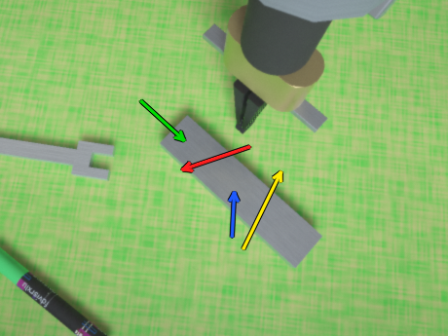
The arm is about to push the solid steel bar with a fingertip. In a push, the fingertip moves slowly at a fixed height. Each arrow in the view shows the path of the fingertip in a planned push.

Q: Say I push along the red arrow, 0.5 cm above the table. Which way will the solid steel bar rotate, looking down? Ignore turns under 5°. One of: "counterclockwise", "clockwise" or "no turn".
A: counterclockwise
